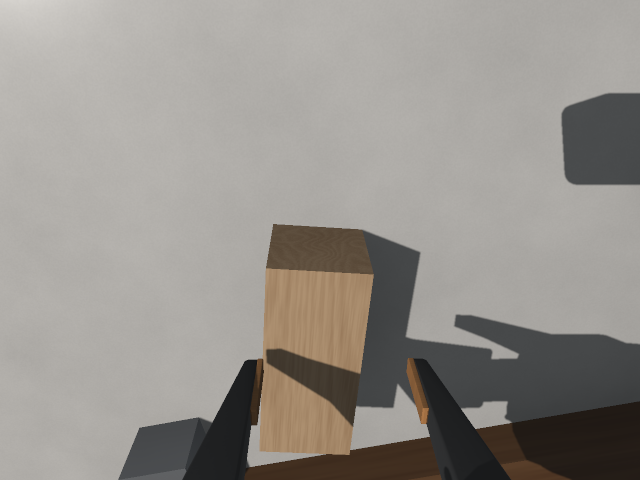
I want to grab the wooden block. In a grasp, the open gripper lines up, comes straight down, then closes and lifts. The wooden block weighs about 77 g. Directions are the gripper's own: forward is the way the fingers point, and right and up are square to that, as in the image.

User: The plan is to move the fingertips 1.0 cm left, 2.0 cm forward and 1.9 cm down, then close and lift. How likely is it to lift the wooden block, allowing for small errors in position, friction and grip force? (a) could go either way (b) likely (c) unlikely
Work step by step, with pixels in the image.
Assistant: Open fingertips: (244, 373) and (370, 372)
Their height above the table: 3.0 cm
Way in: clear.
The fingers overlap it by 1.1 cm from their tips.
Width at the pads: 3.7 cm
Once gripped, the pads press on it head-on.
Weight: about 77 g
Center of mass: (311, 339), 0.9 cm horizontally from the middle of where it's gripped
The pads can hold that.
Answer: b
